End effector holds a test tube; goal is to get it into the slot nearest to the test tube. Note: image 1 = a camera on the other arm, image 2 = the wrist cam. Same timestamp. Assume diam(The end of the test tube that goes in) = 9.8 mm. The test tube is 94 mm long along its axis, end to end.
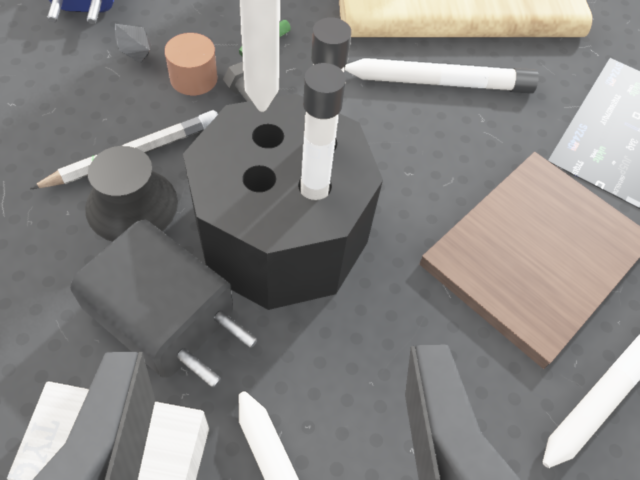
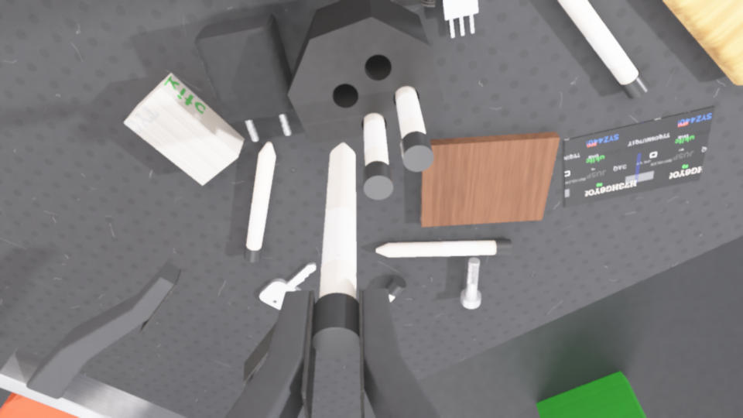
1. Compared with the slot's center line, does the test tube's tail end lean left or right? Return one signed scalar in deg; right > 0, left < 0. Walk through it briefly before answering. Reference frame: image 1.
Tip at (262, 108)
30 mm back along its center line: (260, 28)
If it were straight, that would be at (260, 28)
The difference has a component of 0.0 px left
At about 3.83 px/mm, that's 0.0 / 3.83 = 0.0 mm
Its tail end leans asin(0.0 / 30) = 0° that way
=> 0
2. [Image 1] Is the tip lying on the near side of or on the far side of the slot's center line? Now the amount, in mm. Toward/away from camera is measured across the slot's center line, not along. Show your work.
Image 1: tip at (262, 108), slot at (259, 178)
Image 2: tip at (343, 145), slot at (345, 96)
Let g be the gap along the axis, d the offset away from image 1's camera, and s the offset to the right in image 1
s ≈ 1.6 mm
In image 1 it looks 21.1 mm out along the axis: 0.6 g + 0.8 d = 21.1
In image 2 it looks 19.5 mm out along the axis: 0.42 g - 0.75 d + 0.51 s = 19.5
Solving: g = 39.2 mm, d = -3.0 mm
=> 3.0 mm to the near side
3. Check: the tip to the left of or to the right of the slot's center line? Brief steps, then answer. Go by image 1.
Tip at (262, 108), slot at (259, 178)
Gap along the axis ≈ 39.2 mm
Pushed straight in, it lands at (263, 185)
Its miss has a component of 4.4 px right
Scale that way ≈ 2.82 px/mm
Offset = 4.4 / 2.82 = 1.6 mm
=> Right
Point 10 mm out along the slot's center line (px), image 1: (258, 161)
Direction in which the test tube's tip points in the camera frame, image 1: [-0.06, 0.52, 0.85]
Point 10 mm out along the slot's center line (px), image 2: (345, 105)
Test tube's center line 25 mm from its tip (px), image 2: (341, 181)
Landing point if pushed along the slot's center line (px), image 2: (344, 102)
